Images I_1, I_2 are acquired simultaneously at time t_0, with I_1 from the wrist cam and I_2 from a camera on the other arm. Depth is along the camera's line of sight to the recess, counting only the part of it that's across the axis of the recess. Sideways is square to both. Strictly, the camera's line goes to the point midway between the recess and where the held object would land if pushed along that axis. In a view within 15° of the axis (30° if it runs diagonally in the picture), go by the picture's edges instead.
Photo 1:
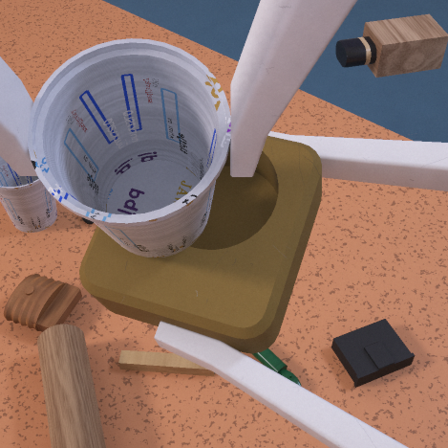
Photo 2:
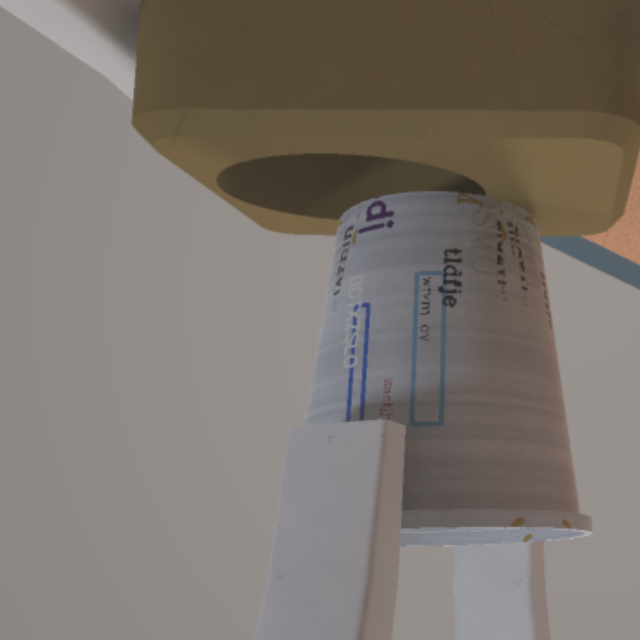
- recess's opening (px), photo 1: [214, 190]
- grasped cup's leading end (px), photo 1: [156, 206]
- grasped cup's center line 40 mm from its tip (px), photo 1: [132, 134]
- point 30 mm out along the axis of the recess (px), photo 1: [193, 129]
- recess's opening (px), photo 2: [355, 192]
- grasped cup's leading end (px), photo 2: [439, 229]
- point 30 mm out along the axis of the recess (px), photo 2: [346, 421]
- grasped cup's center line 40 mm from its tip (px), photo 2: [436, 512]
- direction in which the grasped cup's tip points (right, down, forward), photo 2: [-0.03, -0.96, 0.29]
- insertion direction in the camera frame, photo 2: [0.00, -0.99, 0.15]
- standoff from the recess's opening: 2 mm
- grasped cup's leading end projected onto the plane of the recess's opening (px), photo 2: [440, 215]
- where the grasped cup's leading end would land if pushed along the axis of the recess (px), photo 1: [158, 210]
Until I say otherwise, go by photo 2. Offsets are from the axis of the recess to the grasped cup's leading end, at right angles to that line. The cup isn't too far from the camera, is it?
Yes, it is.
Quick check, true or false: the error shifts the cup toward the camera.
False
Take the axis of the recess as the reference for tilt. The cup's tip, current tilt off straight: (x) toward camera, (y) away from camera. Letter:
y
